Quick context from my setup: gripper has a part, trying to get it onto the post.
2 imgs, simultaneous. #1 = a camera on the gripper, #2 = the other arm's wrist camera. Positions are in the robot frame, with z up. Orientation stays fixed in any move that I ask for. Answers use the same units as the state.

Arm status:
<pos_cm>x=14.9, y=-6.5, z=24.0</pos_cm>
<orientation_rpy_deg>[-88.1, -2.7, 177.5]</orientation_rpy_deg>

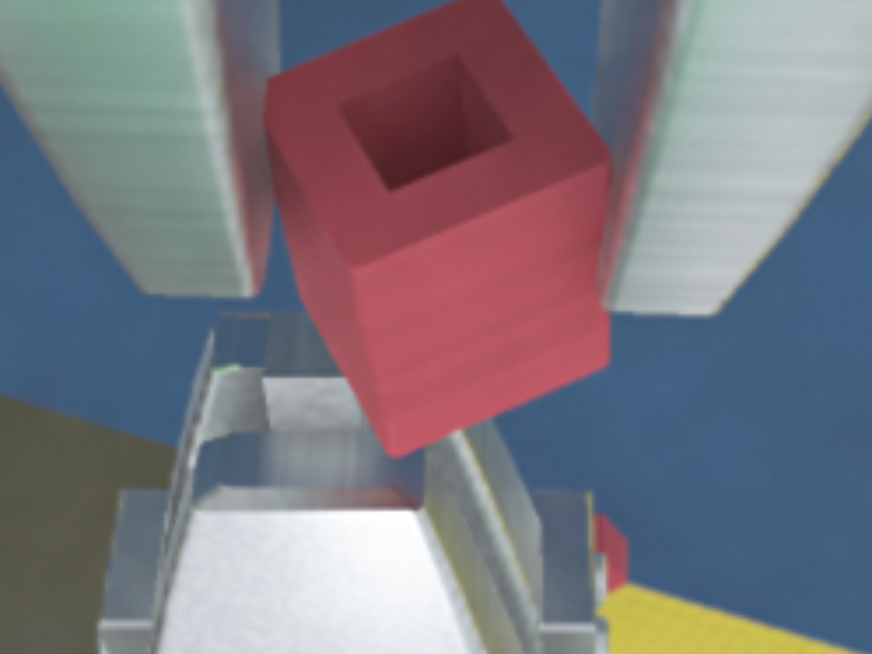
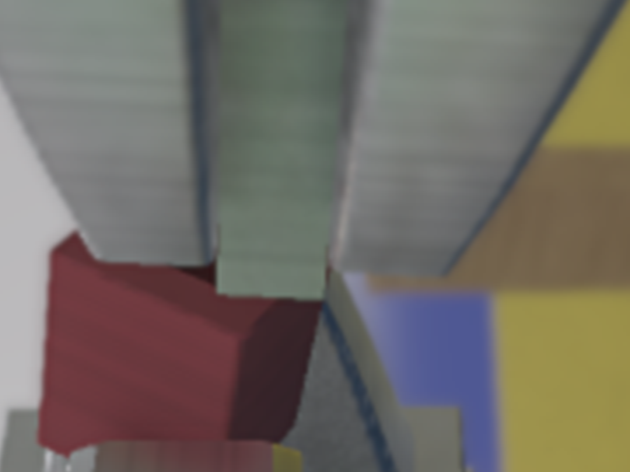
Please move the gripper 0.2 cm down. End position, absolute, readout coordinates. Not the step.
x=14.9, y=-6.5, z=23.8
